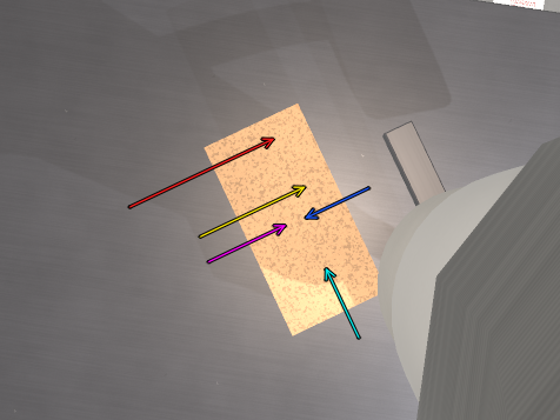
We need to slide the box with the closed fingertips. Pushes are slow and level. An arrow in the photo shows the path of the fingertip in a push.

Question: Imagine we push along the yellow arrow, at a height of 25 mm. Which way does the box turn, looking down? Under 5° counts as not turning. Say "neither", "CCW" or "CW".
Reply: CW
